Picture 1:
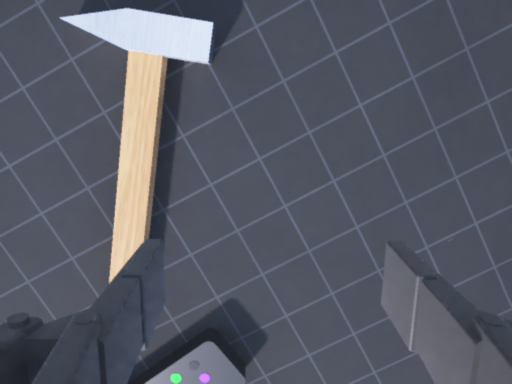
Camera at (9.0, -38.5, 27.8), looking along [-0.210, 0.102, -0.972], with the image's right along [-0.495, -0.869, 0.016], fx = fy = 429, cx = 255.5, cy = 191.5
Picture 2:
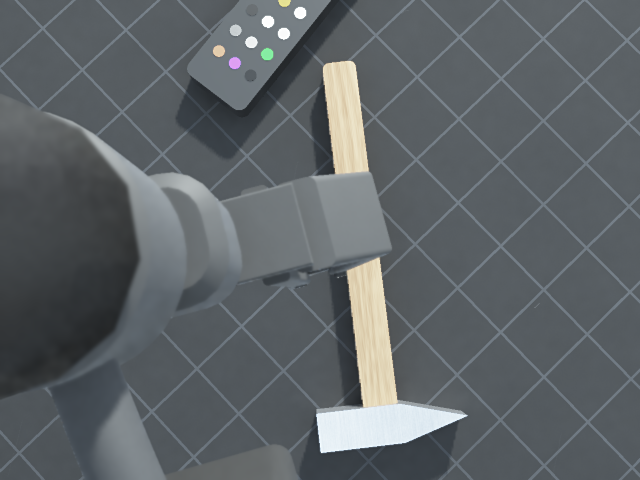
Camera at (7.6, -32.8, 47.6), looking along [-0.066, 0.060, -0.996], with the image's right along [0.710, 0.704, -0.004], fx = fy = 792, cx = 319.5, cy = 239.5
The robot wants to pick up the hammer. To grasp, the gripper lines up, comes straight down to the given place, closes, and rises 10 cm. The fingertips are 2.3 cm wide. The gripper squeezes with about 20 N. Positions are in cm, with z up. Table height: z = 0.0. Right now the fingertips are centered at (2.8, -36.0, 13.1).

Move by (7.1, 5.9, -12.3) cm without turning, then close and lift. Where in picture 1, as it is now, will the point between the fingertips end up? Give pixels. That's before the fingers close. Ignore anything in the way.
(126, 144)

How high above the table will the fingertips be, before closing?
0.8 cm

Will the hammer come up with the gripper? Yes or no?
Yes

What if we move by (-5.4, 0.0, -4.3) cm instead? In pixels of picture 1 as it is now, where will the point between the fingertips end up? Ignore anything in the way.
(322, 324)

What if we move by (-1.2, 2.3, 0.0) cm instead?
(236, 325)

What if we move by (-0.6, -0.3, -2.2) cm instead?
(284, 258)

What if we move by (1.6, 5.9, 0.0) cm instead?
(117, 311)
